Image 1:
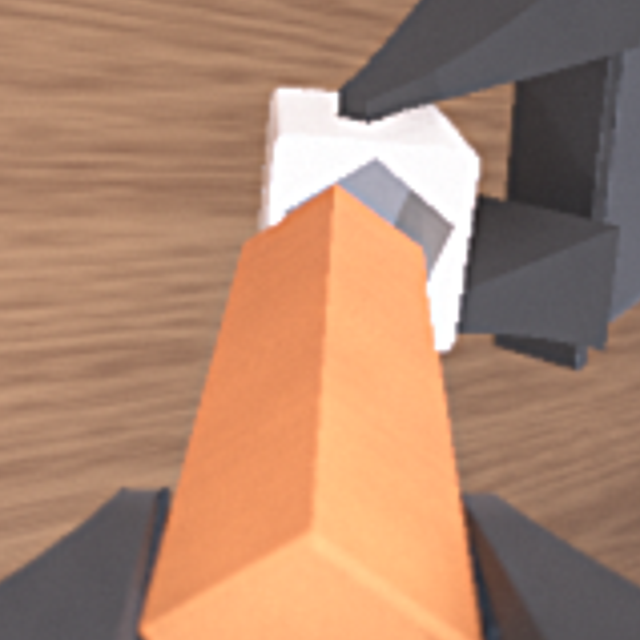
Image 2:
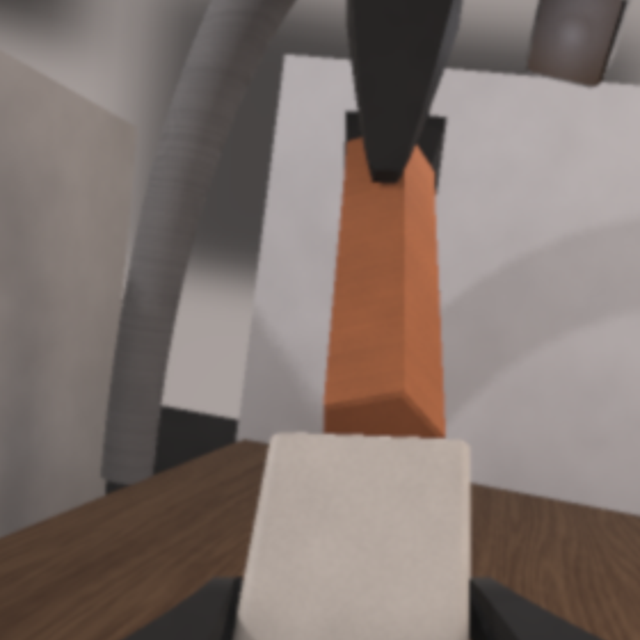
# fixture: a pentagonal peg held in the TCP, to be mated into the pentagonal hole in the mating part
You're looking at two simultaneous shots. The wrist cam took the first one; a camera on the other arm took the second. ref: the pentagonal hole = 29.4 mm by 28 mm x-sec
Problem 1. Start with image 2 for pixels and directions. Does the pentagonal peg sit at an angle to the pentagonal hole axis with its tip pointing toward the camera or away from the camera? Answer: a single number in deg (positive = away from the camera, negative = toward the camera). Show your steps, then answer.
Tip at [377, 437]
50 mm back along its center line: [382, 288]
If it were straight, that would be at [392, 277]
The difference has a component of 10.9 px away from the camera
At about 3.05 px/mm, that's 10.9 / 3.05 = 3.6 mm
Its rear end leans asin(3.6 / 50) = 4° that way, so its tip points toward the camera
So: -4
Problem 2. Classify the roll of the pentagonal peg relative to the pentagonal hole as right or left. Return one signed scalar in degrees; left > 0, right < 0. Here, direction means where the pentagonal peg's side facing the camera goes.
-4
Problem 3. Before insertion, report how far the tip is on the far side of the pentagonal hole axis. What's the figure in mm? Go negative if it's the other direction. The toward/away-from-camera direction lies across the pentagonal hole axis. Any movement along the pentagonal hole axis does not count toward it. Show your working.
Image 2: tip at [377, 437], pentagonal hole at [371, 487]
Image 1: tip at [331, 271], pentagonal hole at [365, 246]
Let g be the gap along the axis, d the offset away from image 2's camera, and s the offset to the right in image 2
s ≈ 0.4 mm
In image 2 it looks 10.8 mm out along the axis: 0.84 g - 0.54 d = 10.8
In image 1 it looks -6.2 mm across the axis (right is positive): -0.95 d + 0.31 s = -6.2
Solving: g = 17.1 mm, d = 6.7 mm
So: 6.7
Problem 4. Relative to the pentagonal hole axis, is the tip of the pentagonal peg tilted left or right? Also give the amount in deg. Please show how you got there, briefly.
Tip at [377, 437]
50 mm back along its center line: [382, 288]
If it were straight, that would be at [392, 277]
The difference has a component of 9.4 px left
At about 3.97 px/mm, that's 9.4 / 3.97 = 2.4 mm
Its rear end leans asin(2.4 / 50) = 3° that way, so its tip points right
So: Right, 3°
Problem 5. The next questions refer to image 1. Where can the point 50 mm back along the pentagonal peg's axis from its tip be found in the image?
[324, 404]
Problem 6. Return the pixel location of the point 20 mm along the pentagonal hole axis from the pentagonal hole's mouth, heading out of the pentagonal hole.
[376, 279]
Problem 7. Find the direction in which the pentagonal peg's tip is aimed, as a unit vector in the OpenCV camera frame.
[0.09, -0.35, 0.93]
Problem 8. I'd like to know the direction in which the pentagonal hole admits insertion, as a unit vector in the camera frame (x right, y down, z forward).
[0.01, -0.31, 0.95]
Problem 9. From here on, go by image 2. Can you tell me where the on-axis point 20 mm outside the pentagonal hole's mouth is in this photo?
[378, 407]
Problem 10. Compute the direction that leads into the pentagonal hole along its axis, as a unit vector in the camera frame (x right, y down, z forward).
[-0.11, 0.83, -0.55]
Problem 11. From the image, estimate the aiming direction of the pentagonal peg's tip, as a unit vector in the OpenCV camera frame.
[-0.06, 0.79, -0.61]
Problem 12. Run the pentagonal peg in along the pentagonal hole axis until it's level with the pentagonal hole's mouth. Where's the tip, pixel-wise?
[371, 505]
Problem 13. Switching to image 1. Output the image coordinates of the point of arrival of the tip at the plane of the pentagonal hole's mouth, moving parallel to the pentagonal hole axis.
[326, 243]
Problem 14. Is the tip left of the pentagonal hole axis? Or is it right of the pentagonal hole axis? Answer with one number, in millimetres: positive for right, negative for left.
-6.3
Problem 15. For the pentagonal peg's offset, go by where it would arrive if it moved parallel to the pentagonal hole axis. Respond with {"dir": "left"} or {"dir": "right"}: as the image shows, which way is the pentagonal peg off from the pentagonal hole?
{"dir": "left"}
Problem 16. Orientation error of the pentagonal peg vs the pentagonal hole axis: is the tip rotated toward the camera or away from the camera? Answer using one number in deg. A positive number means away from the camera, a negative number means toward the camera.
-2
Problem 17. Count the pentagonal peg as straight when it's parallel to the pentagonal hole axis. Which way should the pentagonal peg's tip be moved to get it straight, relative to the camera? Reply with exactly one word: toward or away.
away
